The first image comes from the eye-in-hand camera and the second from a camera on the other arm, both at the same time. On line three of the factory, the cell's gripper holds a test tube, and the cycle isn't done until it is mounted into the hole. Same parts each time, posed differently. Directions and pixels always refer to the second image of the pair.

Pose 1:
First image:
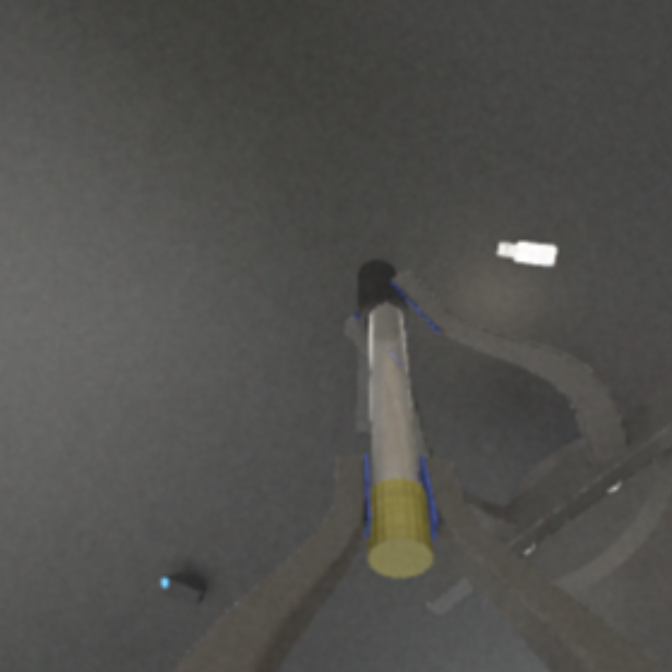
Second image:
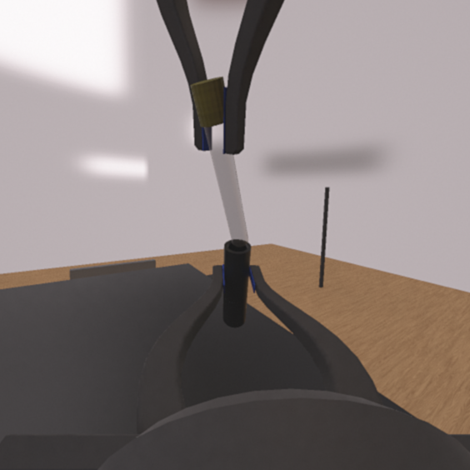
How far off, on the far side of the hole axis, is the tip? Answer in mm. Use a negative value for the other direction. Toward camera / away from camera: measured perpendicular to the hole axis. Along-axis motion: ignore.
2.2
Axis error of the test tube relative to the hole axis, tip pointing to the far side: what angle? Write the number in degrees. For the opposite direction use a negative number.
14
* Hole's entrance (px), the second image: (237, 246)

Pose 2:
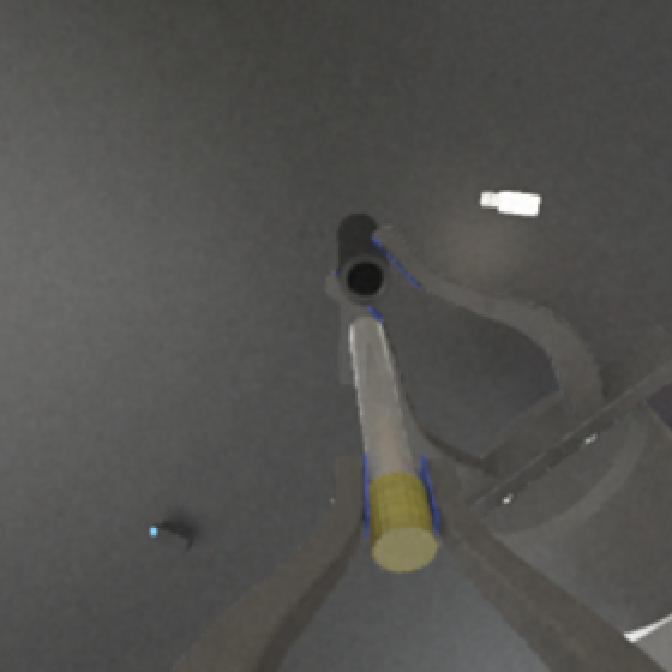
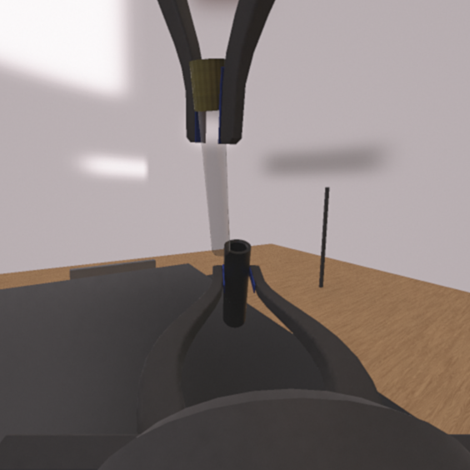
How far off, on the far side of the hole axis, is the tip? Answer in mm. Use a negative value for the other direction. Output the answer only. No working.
-11.0
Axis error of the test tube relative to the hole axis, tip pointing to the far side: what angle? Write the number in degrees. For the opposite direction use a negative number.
7
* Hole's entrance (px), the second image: (237, 246)

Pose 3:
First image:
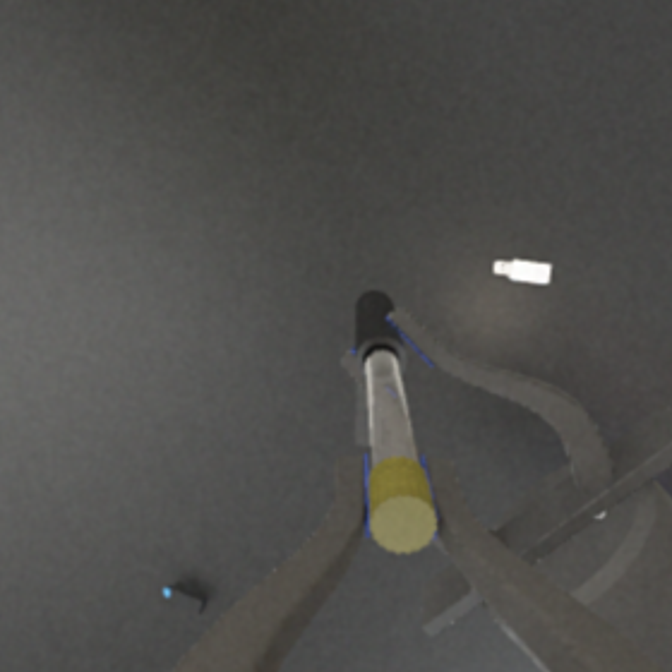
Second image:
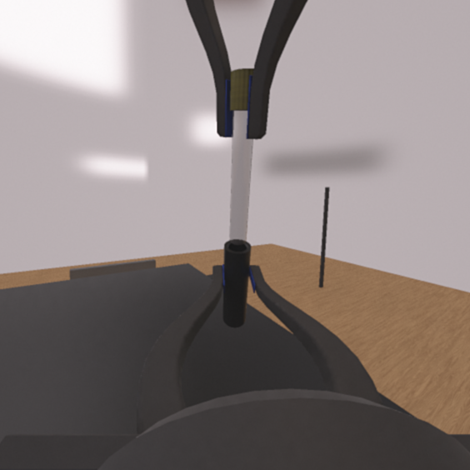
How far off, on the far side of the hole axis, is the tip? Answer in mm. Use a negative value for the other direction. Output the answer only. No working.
0.0
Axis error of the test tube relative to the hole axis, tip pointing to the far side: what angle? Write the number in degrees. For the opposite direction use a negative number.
0
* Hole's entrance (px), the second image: (237, 246)

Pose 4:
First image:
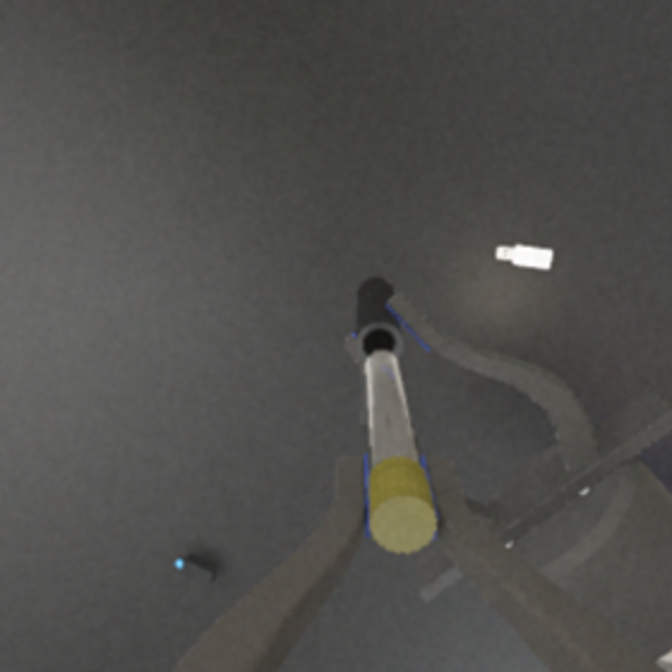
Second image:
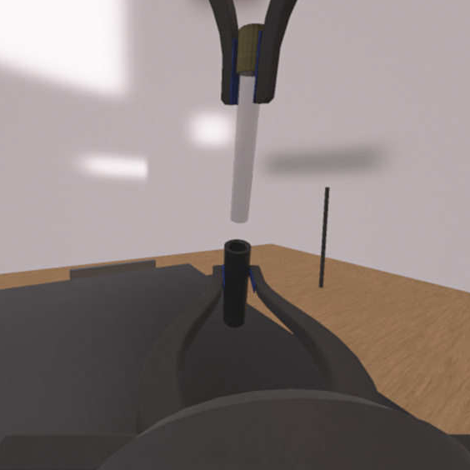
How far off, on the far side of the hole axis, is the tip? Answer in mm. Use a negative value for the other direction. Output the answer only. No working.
-0.2
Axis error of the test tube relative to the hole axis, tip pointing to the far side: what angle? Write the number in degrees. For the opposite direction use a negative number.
-1
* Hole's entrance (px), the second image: (237, 246)

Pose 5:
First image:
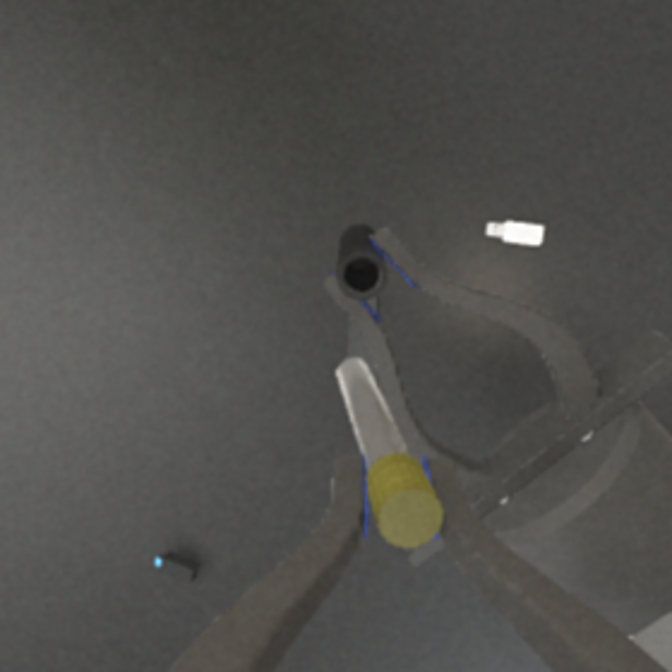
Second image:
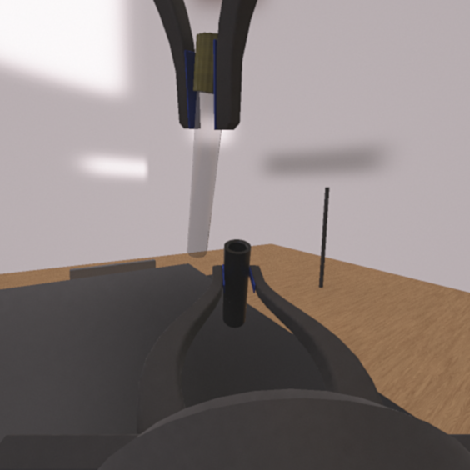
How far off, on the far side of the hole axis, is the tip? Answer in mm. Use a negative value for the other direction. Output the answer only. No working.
-18.8
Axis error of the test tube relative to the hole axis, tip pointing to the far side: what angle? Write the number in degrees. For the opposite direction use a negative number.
3
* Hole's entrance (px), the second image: (237, 246)
